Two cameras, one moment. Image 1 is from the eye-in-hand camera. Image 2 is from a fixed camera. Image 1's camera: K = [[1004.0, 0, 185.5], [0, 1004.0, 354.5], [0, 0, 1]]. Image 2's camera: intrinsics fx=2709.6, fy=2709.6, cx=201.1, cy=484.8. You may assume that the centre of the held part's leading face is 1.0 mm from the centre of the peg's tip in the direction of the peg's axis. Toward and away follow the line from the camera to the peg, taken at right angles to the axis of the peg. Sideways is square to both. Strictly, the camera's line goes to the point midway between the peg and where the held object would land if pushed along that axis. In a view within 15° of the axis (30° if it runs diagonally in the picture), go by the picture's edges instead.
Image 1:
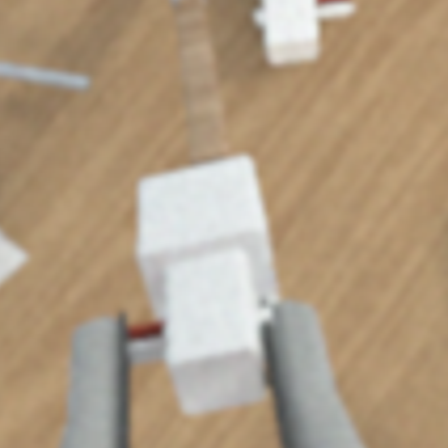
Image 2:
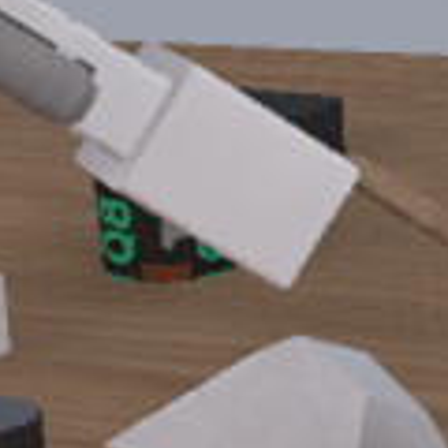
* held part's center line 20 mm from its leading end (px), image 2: (137, 116)
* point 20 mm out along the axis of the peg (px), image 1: (219, 234)
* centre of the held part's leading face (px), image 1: (204, 208)
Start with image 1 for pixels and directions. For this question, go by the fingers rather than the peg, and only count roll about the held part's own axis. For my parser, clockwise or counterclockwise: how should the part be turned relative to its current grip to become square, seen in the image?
clockwise
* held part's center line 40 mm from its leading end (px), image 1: (218, 376)
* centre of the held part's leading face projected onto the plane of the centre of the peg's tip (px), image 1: (203, 204)
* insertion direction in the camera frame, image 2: [0.80, 0.43, 0.42]
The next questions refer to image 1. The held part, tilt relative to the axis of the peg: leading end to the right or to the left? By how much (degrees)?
right, 1°
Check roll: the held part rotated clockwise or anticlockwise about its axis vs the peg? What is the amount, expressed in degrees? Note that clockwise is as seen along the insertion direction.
0°
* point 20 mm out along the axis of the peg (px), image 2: (189, 67)
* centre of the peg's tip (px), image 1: (210, 161)
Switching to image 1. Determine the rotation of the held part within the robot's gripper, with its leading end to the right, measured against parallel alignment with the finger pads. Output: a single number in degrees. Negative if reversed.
1
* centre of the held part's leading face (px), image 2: (296, 215)
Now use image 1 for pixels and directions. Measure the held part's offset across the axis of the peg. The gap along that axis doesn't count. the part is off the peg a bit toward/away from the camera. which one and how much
away, 7.1 mm
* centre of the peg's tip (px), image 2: (348, 166)
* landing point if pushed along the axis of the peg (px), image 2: (304, 220)
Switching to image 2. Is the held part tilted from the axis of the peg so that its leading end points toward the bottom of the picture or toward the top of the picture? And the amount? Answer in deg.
down, 1°
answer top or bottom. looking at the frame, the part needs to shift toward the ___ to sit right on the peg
top
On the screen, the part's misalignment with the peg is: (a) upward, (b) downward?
(b) downward
